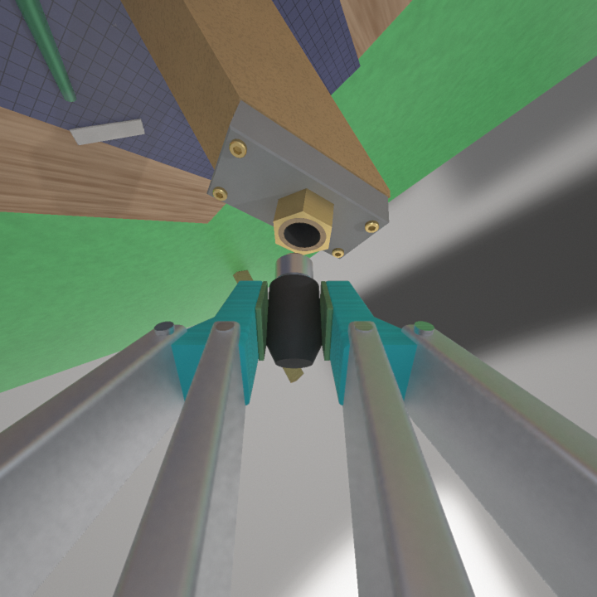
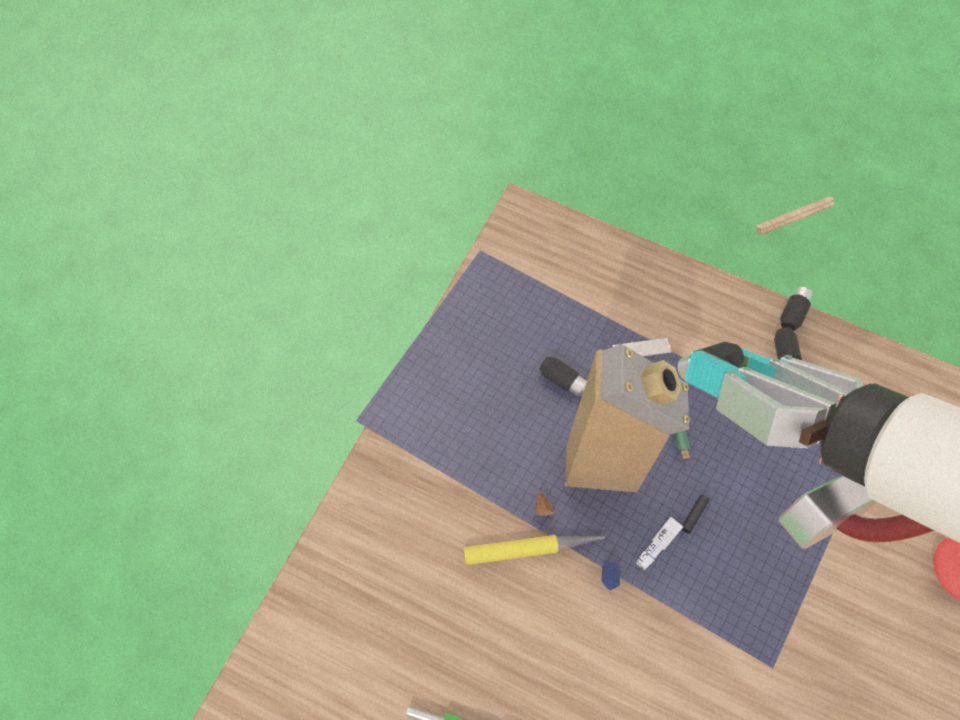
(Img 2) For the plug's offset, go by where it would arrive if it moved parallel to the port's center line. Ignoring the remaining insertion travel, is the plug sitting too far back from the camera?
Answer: Yes.
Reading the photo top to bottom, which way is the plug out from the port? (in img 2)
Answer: Toward the top
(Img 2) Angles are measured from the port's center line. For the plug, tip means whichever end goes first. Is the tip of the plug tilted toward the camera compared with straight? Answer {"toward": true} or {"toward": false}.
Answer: {"toward": false}
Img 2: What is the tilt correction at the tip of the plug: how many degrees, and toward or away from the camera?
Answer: 8° toward the camera
